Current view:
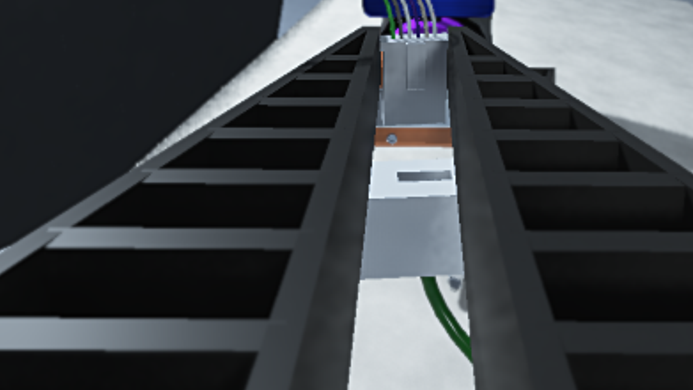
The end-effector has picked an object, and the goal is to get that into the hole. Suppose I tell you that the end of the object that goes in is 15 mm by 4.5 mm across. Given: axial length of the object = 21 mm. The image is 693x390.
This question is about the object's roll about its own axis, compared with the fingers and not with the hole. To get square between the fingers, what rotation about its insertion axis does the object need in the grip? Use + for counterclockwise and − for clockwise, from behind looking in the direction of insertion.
-7.7°

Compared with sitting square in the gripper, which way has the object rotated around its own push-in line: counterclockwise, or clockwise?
It has rotated counterclockwise, by 7.7 degrees.

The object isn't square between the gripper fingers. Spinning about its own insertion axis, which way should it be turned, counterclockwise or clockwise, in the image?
clockwise

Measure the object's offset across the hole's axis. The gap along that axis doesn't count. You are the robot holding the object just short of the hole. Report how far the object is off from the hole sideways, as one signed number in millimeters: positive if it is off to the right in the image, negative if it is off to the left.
-3 mm

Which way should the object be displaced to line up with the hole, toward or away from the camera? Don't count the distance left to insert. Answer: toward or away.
away
